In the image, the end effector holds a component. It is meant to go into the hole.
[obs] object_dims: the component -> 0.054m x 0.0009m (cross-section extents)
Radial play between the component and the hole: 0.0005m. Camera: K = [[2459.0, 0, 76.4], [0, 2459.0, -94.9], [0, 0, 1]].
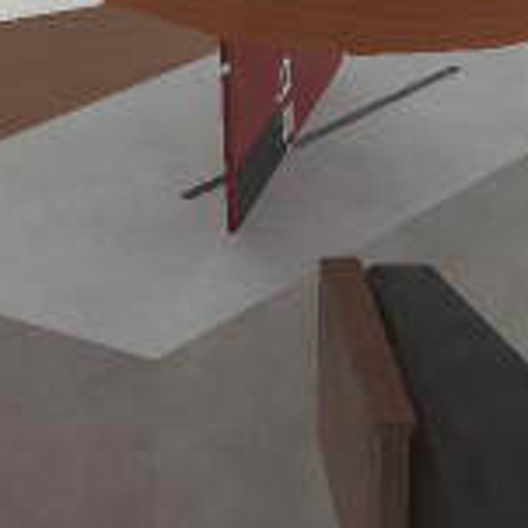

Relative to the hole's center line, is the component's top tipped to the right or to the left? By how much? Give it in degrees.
1.9° left

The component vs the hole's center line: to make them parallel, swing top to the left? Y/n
no

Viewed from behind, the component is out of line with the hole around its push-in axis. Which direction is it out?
Counterclockwise

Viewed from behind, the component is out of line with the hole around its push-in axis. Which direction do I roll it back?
Clockwise

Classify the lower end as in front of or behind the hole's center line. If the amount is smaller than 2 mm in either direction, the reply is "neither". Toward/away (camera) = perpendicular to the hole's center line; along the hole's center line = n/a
in front

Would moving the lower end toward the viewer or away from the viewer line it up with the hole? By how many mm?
7 mm away

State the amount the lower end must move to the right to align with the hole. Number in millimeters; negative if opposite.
4

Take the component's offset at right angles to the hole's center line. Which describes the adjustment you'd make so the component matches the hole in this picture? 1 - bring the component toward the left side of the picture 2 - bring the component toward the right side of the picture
2
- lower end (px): (290, 140)
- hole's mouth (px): (331, 127)
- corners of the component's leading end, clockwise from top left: (332, 67), (340, 67), (240, 229), (231, 228)
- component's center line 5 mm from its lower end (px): (288, 96)
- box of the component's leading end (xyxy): [231, 67, 340, 229]
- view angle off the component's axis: 70.4°

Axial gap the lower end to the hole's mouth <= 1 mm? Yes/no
yes
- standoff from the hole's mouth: 1 mm
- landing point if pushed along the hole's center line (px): (290, 148)
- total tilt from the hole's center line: 2.2°
